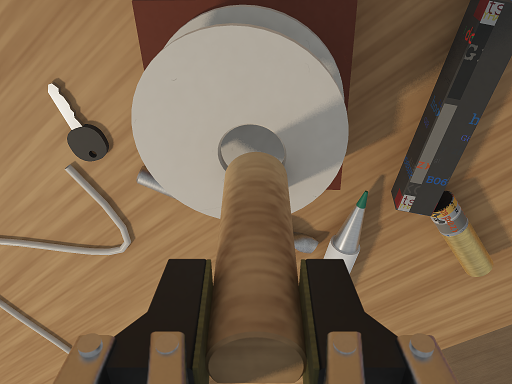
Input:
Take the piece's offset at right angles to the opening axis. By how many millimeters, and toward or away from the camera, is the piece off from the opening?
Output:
7.9 mm away from the camera.
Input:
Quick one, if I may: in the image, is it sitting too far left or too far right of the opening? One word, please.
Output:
right
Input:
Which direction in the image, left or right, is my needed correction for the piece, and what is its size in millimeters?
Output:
Left, 3.0 mm
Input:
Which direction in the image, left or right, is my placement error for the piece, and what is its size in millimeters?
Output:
Right, 3.0 mm
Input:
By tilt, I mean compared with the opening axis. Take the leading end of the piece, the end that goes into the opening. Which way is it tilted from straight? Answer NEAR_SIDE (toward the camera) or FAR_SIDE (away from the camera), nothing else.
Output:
FAR_SIDE
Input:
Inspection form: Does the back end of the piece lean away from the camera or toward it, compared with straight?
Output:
The back end leans 2° toward the camera.
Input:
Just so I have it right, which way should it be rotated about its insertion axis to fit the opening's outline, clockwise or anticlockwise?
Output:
Anticlockwise
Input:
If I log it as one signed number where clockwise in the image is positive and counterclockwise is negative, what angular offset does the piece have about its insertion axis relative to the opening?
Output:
2°
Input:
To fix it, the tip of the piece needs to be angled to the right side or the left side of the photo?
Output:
It needs to be angled to the right side.
